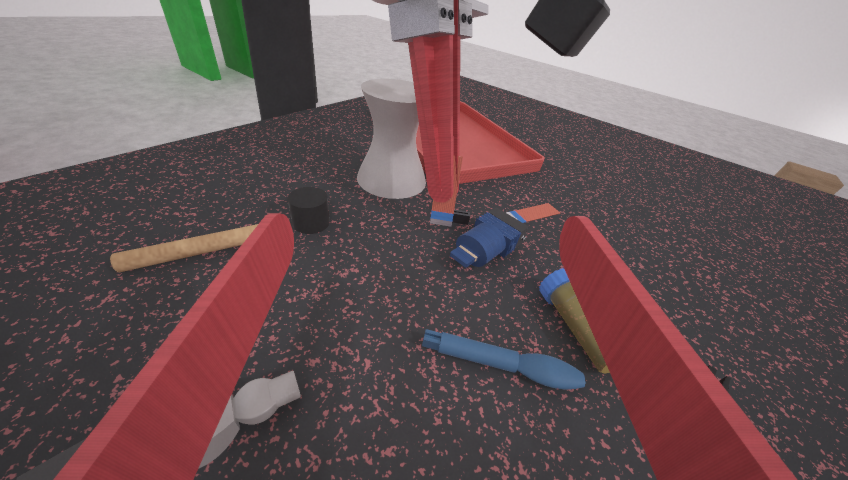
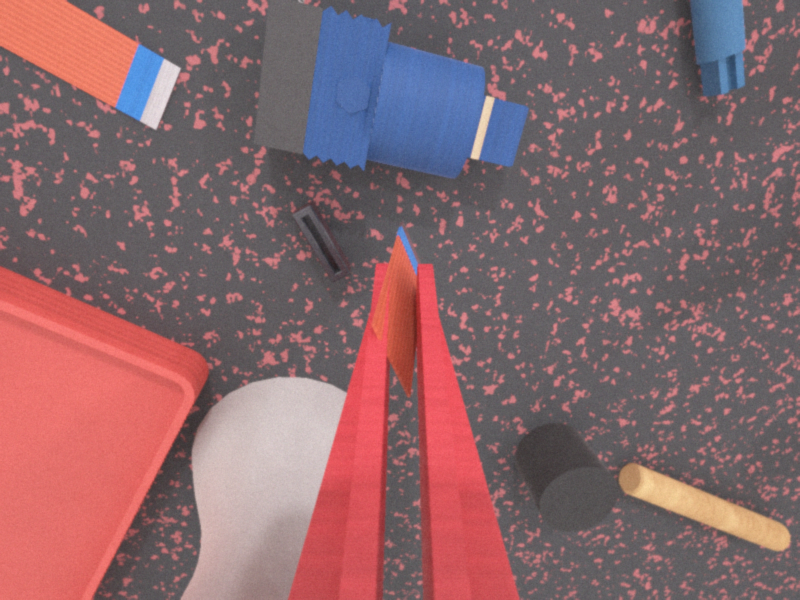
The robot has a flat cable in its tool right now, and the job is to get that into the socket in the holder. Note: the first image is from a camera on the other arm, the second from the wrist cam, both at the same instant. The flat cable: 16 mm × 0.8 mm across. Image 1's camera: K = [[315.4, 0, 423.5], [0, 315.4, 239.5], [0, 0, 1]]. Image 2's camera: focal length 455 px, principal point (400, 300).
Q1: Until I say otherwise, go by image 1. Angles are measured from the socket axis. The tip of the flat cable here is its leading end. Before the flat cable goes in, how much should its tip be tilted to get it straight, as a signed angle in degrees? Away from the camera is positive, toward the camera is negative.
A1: +14°

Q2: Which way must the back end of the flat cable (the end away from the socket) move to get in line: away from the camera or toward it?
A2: Toward it

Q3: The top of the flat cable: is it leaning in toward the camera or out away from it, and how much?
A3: Out away from the camera, 14 degrees

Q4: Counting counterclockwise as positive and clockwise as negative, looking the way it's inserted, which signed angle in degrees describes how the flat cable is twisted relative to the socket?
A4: -4°

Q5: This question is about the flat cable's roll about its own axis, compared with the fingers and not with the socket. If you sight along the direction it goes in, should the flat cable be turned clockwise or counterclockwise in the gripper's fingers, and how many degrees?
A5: Clockwise, 23 degrees

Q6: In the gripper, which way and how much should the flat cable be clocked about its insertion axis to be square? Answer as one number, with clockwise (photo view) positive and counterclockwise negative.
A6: 23°

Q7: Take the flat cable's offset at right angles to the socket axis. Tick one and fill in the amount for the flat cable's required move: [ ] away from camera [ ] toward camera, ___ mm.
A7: Away from camera, 22 mm

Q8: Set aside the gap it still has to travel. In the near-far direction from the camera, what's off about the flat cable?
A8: It's too near the camera.

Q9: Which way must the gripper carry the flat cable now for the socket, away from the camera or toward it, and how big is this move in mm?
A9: Away from the camera, 22 mm.

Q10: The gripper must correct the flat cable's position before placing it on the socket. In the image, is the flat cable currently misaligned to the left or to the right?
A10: To the left

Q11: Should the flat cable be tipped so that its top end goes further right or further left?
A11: right
